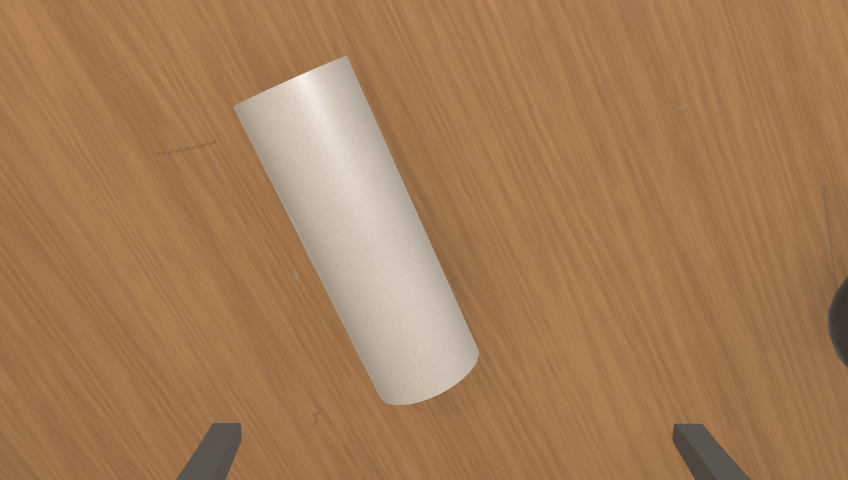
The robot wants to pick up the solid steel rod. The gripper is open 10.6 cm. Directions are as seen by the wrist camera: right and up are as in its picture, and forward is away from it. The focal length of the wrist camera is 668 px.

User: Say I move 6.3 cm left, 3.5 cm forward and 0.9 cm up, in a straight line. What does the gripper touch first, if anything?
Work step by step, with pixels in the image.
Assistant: Path of the gripper's tip: [457, 430] to [242, 365]
Height above the table: 6.4 cm to 2.7 cm
After 6.2 cm, a finger hits the solid steel rod at [450, 380].
Answer: The solid steel rod

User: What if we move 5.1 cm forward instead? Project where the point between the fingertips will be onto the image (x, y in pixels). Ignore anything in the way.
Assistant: [449, 385]

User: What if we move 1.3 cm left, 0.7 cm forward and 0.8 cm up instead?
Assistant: [406, 393]

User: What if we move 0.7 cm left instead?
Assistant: [427, 430]

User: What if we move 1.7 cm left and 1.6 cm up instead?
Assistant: [390, 363]
